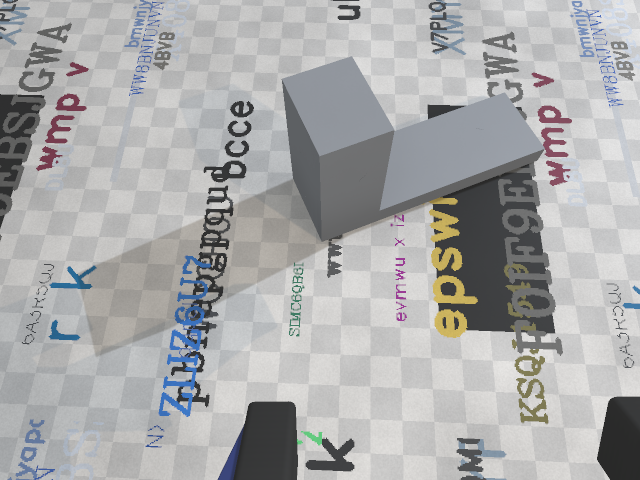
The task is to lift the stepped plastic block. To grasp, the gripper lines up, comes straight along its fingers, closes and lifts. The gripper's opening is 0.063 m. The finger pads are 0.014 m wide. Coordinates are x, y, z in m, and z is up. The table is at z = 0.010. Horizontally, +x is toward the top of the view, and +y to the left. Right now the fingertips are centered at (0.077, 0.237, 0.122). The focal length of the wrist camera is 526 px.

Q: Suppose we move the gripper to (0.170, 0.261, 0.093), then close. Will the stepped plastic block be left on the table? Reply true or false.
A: true

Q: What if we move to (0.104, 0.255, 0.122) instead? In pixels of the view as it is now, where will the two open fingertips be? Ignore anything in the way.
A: (222, 309) and (496, 304)

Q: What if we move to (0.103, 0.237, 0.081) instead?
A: (305, 355) and (517, 352)
